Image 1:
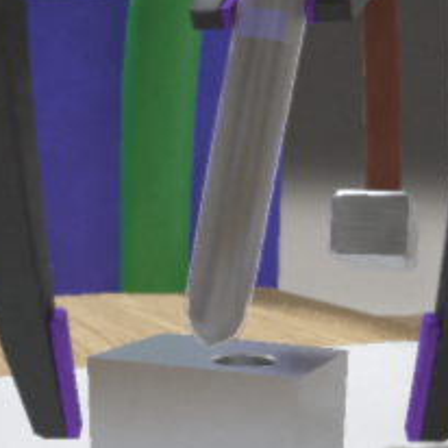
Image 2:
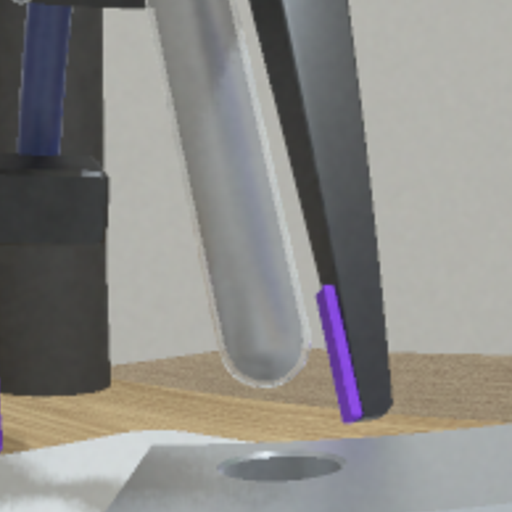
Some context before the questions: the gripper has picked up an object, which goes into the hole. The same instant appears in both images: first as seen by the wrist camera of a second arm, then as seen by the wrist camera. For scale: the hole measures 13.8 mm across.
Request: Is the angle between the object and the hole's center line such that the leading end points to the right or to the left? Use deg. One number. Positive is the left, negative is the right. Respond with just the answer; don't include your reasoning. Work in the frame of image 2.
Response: -10

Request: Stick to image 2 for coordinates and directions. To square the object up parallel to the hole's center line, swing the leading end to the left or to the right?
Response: left

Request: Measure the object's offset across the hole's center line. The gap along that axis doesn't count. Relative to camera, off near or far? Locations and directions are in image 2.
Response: Far

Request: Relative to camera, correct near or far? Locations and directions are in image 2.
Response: Near
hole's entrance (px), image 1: [244, 359]
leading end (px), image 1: [210, 344]
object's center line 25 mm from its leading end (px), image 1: [233, 217]
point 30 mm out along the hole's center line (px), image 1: [247, 220]
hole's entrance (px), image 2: [281, 464]
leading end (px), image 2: [273, 385]
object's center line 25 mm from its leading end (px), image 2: [235, 208]
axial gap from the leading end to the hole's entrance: 7 mm
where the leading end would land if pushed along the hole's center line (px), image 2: [275, 431]
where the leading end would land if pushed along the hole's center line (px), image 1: [210, 377]
